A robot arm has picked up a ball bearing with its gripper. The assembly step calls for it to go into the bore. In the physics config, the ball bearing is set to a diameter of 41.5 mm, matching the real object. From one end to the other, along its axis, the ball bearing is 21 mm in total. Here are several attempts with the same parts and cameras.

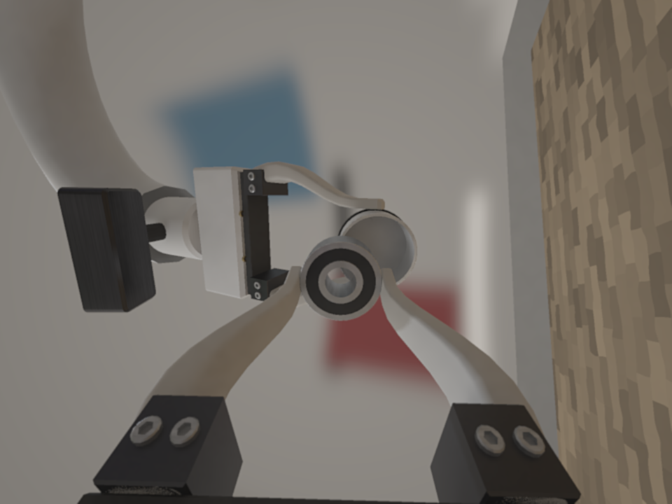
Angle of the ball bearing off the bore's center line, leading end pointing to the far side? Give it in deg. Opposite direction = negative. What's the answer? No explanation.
0
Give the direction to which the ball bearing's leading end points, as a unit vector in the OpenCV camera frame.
[0.01, -0.21, 0.98]

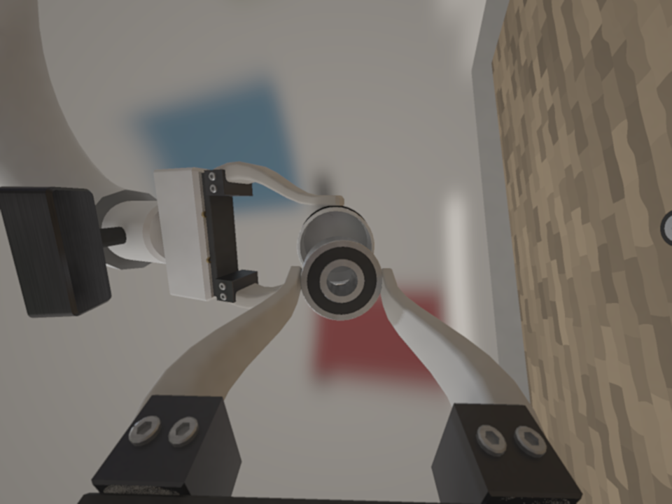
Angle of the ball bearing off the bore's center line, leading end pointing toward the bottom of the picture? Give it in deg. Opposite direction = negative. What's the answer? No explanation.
+2
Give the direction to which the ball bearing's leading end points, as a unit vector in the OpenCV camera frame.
[-0.09, -0.16, 0.98]

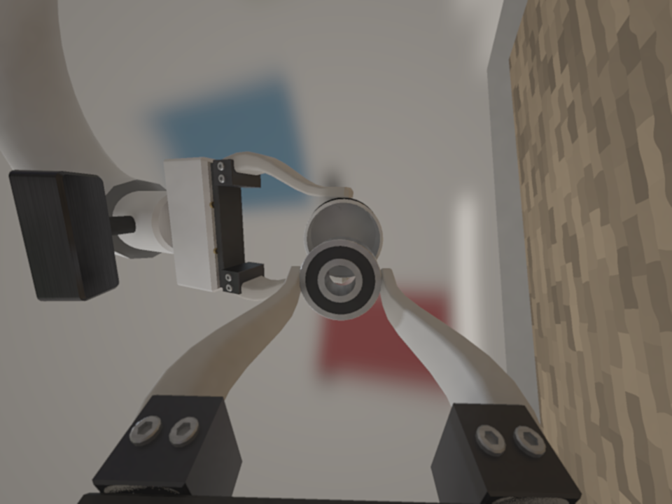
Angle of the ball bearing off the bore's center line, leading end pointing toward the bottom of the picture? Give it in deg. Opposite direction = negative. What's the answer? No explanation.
+4
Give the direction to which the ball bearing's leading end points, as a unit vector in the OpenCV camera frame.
[0.07, -0.13, 0.99]

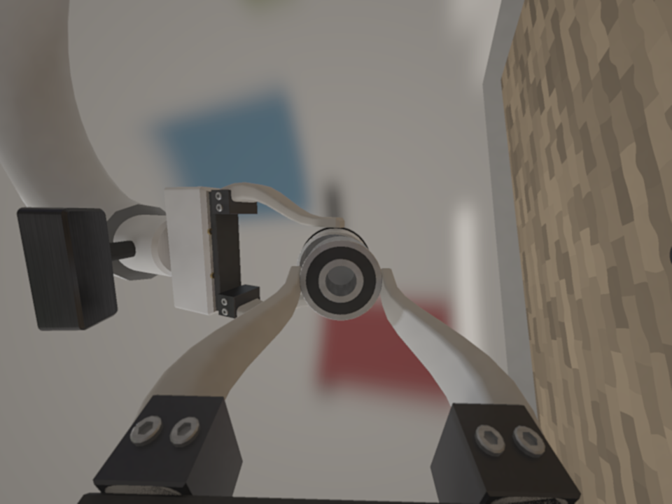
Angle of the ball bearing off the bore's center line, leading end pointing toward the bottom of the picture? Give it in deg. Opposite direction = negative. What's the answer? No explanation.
+1
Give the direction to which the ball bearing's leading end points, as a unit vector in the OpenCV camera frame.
[-0.01, -0.15, 0.99]
